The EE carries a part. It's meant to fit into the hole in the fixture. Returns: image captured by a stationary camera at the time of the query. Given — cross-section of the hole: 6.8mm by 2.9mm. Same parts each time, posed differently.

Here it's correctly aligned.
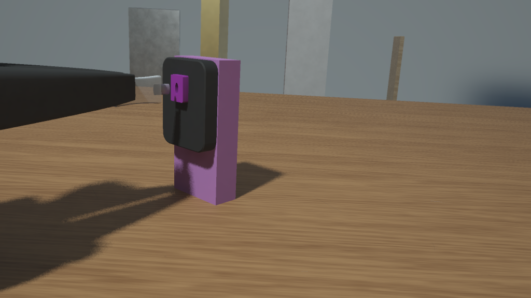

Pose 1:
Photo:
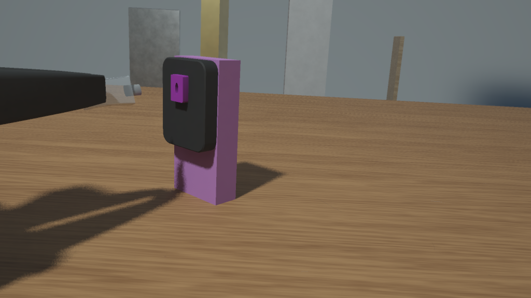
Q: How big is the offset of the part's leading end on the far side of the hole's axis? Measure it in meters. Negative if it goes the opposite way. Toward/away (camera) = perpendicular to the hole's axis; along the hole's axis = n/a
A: 0.0031
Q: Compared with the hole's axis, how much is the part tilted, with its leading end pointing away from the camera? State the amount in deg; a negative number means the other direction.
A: 5
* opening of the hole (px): (176, 88)

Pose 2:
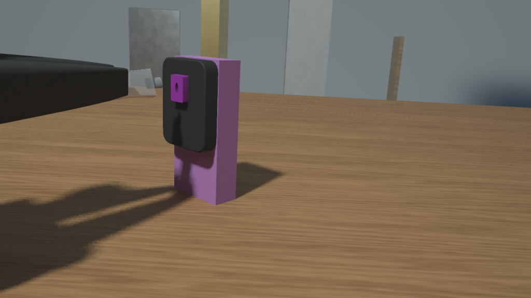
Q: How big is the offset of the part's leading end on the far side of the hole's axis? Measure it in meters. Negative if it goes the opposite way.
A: -0.0020
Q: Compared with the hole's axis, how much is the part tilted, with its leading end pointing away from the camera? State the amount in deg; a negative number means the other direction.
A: 1
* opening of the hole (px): (176, 88)

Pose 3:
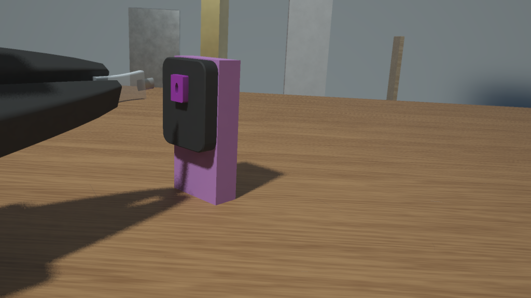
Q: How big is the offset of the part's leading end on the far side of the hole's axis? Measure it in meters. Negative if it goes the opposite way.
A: -0.0008
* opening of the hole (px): (176, 88)

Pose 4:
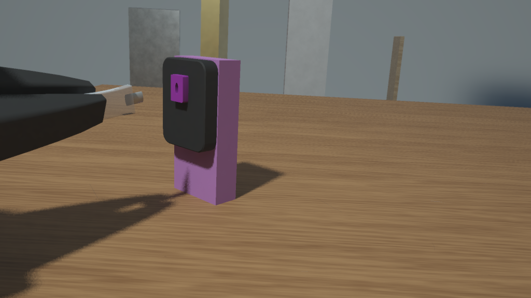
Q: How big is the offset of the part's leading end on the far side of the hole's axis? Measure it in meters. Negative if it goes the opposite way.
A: -0.0029
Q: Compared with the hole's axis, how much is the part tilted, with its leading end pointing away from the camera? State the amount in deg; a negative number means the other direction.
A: -1
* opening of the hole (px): (176, 88)

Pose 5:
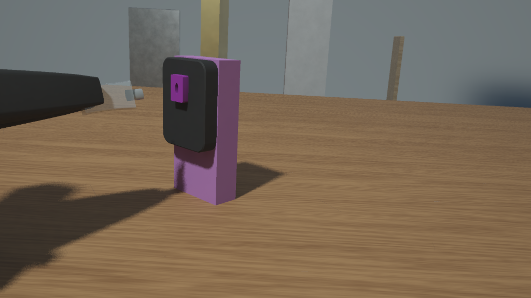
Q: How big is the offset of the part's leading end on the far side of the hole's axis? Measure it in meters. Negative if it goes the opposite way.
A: 0.0025
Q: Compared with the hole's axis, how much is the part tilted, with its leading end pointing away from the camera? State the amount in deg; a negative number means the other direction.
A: -3
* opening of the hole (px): (176, 88)
